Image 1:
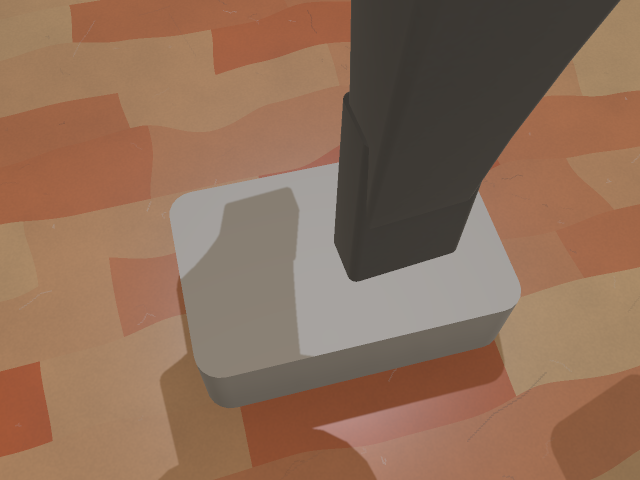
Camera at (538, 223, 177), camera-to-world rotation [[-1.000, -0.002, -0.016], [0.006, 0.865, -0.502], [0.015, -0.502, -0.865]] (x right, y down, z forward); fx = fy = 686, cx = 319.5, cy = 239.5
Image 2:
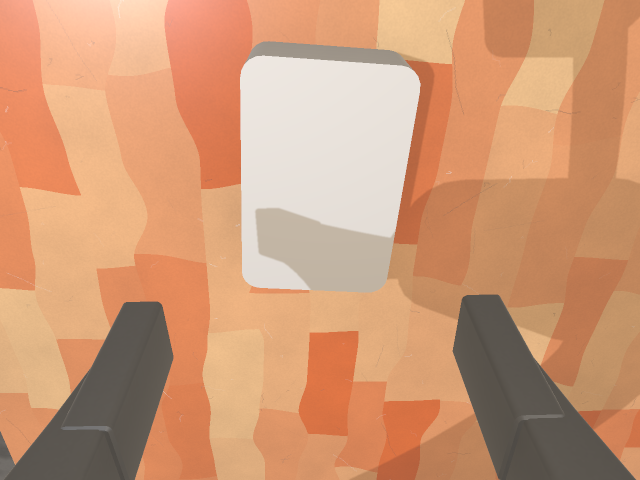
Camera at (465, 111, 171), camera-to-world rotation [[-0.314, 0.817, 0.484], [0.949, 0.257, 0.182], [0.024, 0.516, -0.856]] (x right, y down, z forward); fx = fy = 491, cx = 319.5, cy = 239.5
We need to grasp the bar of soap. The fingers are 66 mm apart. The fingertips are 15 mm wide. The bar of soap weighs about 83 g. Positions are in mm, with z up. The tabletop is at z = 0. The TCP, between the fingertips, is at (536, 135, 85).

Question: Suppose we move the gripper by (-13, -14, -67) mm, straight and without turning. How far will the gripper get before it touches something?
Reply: About 63 mm

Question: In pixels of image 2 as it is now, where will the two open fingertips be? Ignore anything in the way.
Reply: (180, 156) and (382, 152)
